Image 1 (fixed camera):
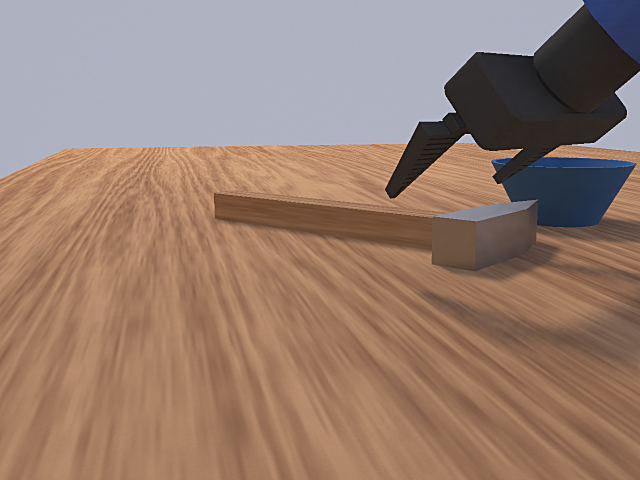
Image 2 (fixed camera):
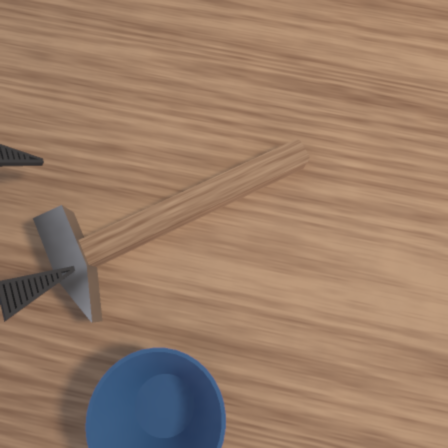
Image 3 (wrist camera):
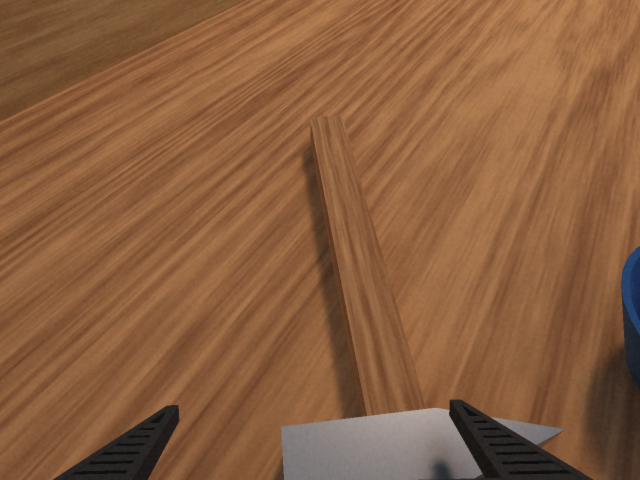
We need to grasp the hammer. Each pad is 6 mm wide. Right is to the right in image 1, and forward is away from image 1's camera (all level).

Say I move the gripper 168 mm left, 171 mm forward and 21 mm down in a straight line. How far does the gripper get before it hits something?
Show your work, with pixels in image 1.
Path of the gripper's tip: [447, 186] to [212, 189]
Height above the table: 46 mm to 25 mm
Nothing is in the way.
Answer: All the way
